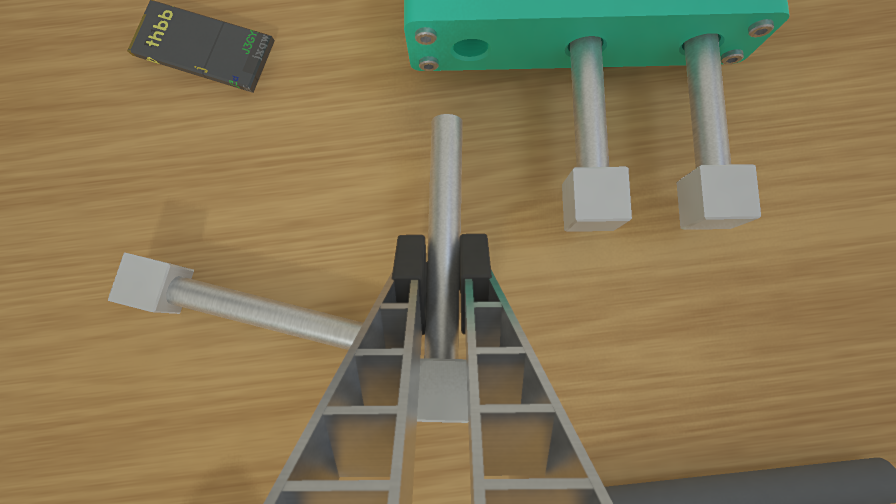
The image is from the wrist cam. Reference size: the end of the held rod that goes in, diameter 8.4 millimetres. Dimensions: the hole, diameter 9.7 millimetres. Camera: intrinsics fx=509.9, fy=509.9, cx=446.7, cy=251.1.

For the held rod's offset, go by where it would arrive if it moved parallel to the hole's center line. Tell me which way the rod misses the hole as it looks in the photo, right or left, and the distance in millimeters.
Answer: Left, 6.9 millimeters
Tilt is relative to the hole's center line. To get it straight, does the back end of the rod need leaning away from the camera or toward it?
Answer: Away from the camera
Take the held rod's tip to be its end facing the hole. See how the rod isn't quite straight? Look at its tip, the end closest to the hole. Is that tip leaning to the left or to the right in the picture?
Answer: Right
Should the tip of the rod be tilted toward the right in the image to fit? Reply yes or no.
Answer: no
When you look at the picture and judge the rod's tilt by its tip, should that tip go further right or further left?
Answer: The tip should go further left.
